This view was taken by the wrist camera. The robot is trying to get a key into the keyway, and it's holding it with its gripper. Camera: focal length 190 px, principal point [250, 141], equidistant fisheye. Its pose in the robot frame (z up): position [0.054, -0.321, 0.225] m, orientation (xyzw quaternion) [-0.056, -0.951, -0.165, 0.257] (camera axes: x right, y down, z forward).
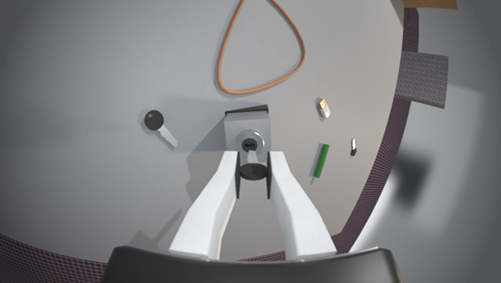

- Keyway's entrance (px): [249, 145]
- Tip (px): [250, 151]
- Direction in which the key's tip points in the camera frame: [-0.06, -0.34, 0.94]
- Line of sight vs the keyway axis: 22°
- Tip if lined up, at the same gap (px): [249, 149]
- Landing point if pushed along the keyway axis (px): [250, 147]
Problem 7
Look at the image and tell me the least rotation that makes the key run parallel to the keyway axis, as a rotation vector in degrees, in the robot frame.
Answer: [-1, 2, 1]
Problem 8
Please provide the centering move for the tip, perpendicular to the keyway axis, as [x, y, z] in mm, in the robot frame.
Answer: [0.3, -2.0, -0.1]
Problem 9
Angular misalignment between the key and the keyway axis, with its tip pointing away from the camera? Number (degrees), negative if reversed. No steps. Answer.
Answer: +1
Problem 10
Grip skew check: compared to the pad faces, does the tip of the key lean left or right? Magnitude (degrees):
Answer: Left, 4°
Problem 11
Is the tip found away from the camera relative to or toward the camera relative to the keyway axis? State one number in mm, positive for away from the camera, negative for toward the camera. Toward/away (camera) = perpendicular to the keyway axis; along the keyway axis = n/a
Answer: +2
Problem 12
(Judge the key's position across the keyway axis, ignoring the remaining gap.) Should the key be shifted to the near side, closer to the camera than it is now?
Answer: Yes
